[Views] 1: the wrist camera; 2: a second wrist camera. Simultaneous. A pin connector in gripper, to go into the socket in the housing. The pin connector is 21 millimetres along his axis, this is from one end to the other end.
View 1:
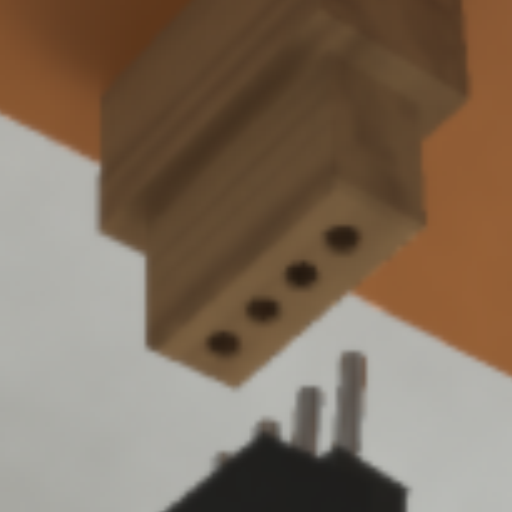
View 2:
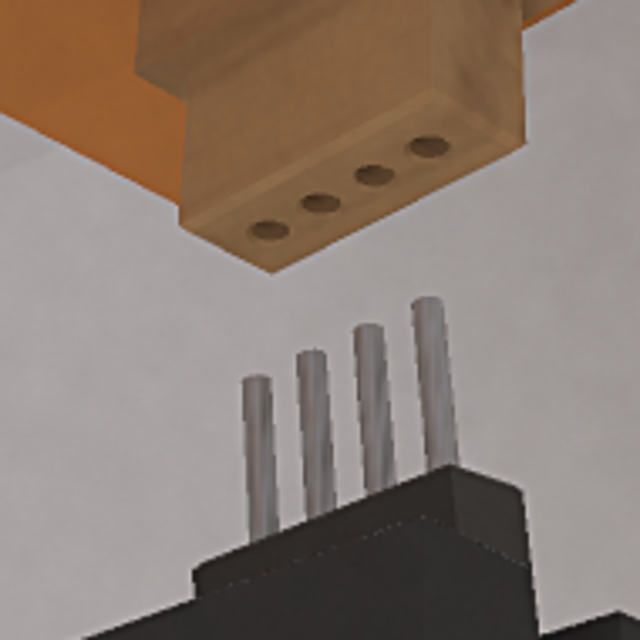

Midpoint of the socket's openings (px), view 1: x=281, y=294
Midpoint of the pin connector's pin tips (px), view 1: x=288, y=411
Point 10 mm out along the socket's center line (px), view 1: x=285, y=443
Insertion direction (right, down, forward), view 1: [-0.05, -0.86, 0.51]
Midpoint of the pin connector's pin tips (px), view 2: x=339, y=342
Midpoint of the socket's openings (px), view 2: x=347, y=193
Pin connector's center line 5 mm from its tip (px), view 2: x=347, y=450
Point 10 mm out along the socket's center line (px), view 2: x=343, y=387
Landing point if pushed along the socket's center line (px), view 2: x=342, y=192
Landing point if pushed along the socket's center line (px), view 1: x=285, y=295

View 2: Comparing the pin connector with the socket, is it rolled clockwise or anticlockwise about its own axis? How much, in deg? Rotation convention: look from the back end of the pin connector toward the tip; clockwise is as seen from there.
Clockwise, 1 degree

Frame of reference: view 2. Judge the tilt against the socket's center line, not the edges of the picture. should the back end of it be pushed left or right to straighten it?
left

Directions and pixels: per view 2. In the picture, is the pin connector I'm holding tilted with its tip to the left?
Yes

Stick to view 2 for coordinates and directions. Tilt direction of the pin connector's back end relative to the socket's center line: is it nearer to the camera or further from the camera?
Further

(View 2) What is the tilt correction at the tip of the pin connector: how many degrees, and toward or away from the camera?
5° away from the camera

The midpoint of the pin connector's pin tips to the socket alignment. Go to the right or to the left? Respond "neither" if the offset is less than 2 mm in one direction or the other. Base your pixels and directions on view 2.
neither

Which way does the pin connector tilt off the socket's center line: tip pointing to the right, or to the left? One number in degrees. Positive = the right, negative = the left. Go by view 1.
6
